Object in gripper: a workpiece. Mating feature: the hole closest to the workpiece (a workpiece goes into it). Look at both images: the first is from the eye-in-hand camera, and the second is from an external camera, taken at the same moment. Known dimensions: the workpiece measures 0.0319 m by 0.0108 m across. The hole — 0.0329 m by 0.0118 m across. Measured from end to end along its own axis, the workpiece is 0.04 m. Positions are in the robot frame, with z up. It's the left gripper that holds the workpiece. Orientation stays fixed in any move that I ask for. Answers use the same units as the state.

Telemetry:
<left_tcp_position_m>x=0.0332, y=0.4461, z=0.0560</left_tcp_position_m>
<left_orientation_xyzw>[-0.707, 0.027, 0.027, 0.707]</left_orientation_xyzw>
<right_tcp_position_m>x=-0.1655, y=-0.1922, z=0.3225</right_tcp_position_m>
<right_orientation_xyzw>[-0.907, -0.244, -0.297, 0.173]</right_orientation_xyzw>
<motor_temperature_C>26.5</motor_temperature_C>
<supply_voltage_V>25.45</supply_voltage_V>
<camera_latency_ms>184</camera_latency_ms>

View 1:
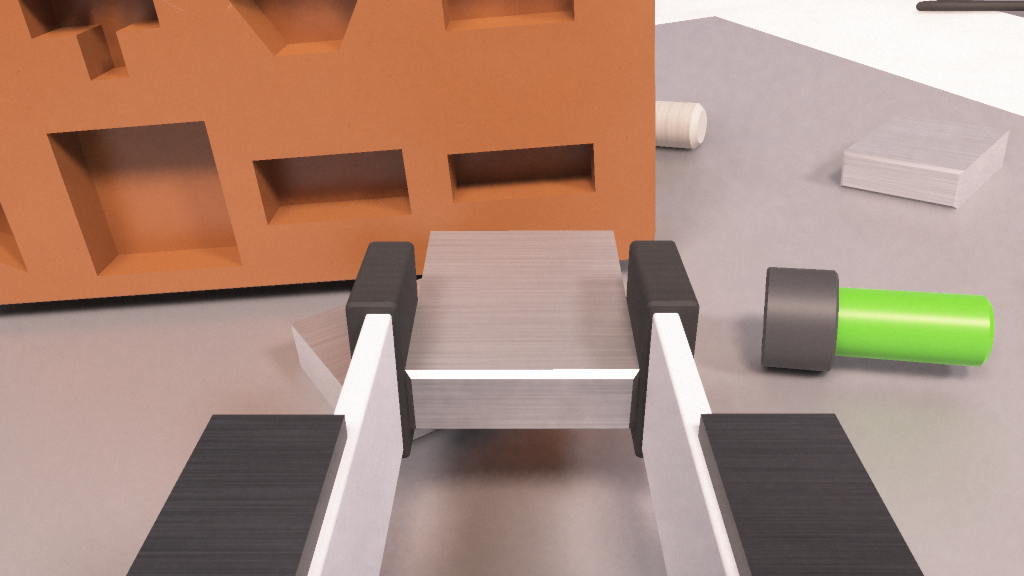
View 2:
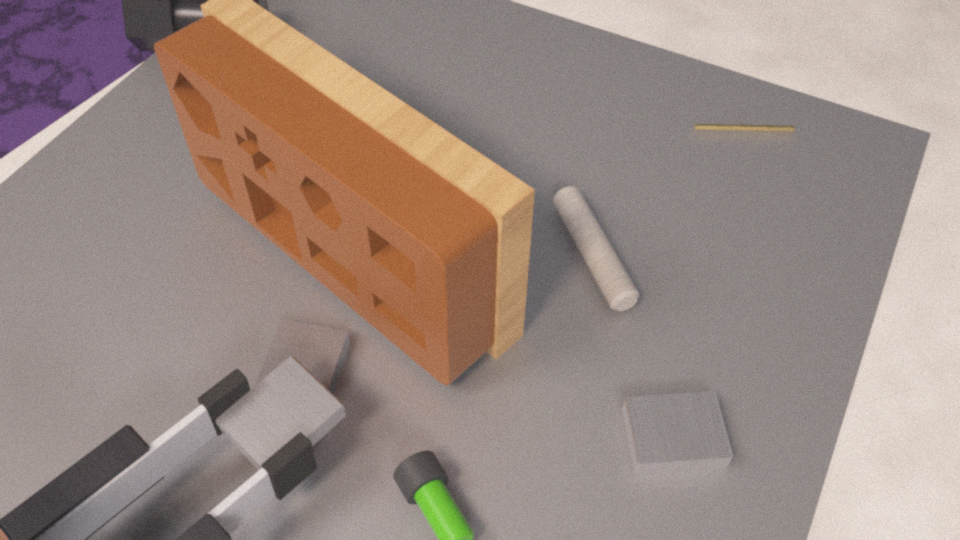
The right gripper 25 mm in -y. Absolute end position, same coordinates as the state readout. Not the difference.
x=-0.1655, y=-0.2172, z=0.3225
